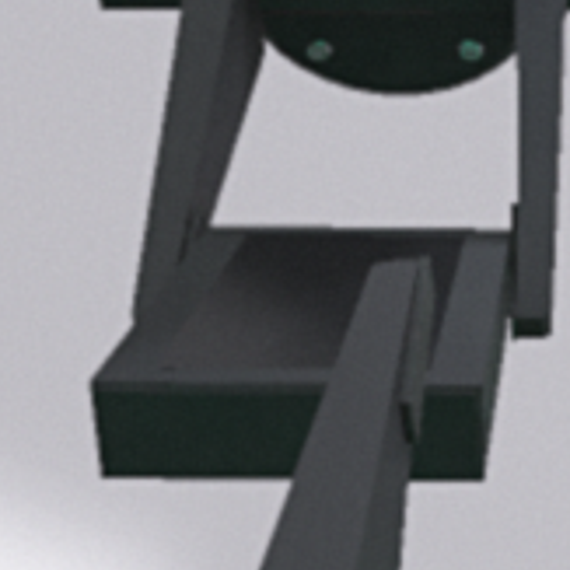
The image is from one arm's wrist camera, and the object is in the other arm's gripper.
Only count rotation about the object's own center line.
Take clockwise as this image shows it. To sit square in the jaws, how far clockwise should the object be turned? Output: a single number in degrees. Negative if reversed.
0
